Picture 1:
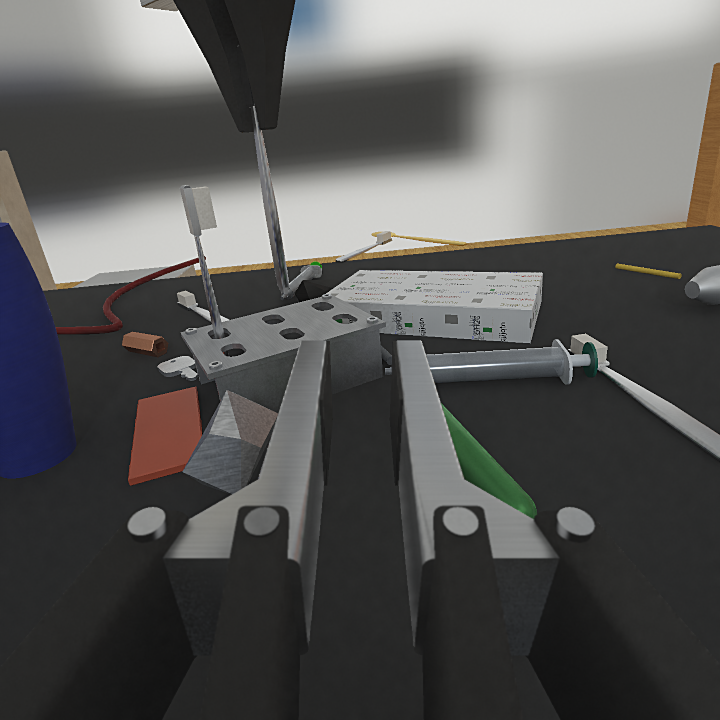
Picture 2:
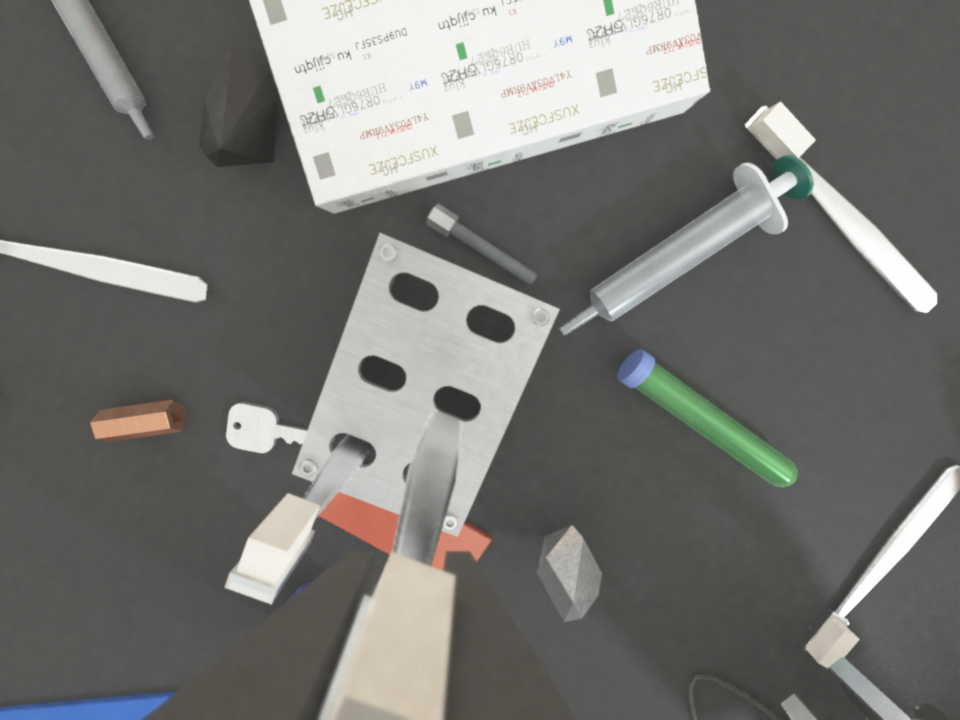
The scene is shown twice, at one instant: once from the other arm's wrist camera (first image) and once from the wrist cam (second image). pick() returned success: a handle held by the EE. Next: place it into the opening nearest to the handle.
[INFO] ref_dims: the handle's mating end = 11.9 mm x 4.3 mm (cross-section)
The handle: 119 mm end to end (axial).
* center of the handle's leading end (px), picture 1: (284, 292)
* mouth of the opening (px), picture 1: (291, 333)
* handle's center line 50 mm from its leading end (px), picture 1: (268, 198)
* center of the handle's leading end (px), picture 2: (446, 418)
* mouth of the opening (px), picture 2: (457, 403)
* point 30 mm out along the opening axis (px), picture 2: (452, 429)
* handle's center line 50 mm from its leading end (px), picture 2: (430, 482)
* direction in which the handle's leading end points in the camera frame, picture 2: [0.00, -0.18, 0.98]
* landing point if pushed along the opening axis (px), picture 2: (450, 399)
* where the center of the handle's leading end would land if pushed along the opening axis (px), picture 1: (291, 331)
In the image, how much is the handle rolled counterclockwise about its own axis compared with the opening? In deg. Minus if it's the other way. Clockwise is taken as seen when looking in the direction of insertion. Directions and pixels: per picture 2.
0
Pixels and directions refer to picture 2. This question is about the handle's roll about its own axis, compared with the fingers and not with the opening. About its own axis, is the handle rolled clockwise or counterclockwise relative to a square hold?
clockwise
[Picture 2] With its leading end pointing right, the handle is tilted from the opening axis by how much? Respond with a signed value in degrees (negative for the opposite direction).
0
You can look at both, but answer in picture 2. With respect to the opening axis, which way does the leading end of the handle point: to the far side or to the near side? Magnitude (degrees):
0°
